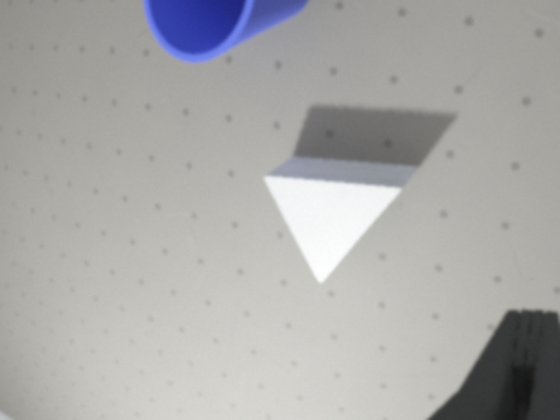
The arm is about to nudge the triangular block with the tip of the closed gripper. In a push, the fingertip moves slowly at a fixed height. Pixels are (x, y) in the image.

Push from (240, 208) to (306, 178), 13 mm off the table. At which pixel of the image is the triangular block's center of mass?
(337, 205)

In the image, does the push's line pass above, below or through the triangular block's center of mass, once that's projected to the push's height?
Above it

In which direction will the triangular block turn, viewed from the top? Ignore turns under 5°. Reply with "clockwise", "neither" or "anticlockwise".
clockwise
